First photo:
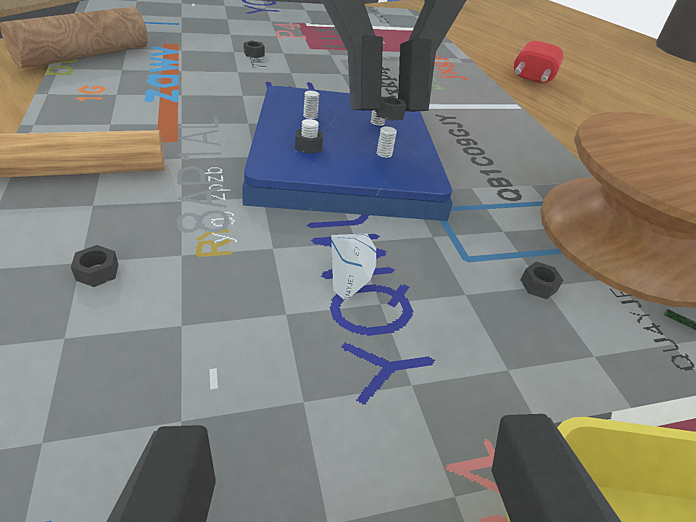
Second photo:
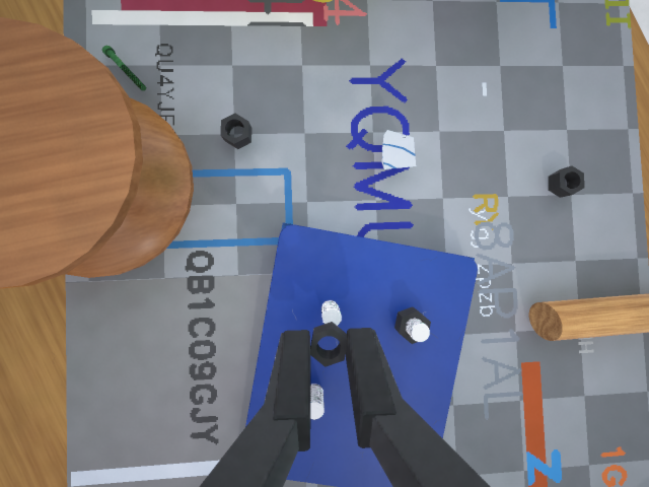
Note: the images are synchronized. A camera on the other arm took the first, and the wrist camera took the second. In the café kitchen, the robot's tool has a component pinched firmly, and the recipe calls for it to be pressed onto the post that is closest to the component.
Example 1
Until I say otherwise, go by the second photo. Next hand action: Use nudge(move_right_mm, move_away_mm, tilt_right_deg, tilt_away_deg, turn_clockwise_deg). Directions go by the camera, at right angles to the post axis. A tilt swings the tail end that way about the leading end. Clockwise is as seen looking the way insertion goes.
nudge(2.7, -6.6, 2, -2, 0)
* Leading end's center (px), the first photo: (389, 115)
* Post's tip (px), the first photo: (388, 129)
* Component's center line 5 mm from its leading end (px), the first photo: (391, 105)
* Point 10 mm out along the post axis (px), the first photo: (392, 109)
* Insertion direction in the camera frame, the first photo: [-0.11, 0.78, 0.61]
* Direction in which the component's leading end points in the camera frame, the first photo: [-0.14, 0.80, 0.58]
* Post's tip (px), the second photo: (331, 318)
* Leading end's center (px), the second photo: (328, 339)
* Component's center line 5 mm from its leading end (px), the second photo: (328, 345)
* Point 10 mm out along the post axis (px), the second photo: (333, 327)
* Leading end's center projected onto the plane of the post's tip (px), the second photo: (327, 335)
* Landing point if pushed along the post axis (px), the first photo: (387, 123)
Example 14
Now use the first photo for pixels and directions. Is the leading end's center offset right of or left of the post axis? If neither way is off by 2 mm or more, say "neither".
neither
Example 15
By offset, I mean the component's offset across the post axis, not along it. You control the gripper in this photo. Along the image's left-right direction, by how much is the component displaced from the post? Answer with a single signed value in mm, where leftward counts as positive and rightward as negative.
+0.9 mm
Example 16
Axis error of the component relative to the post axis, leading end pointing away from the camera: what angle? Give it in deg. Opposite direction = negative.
-2.5
